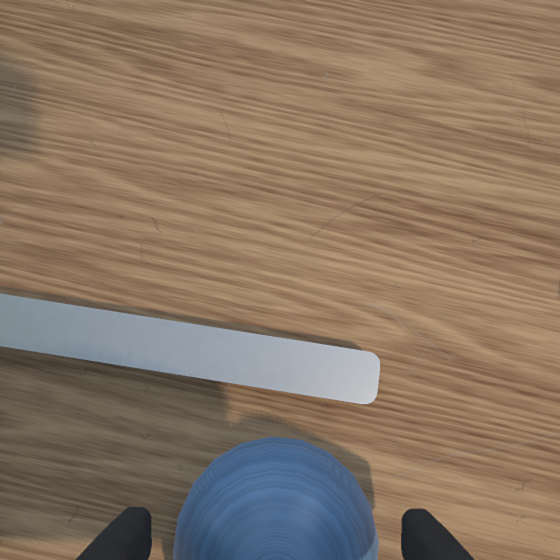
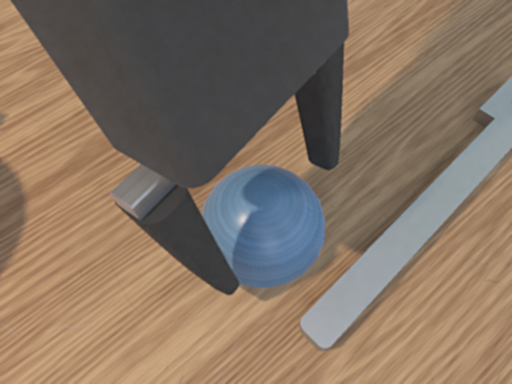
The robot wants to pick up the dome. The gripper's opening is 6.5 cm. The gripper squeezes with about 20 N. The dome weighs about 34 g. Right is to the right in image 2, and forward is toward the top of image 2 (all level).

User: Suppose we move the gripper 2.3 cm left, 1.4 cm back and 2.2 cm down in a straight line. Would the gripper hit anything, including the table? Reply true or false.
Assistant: true
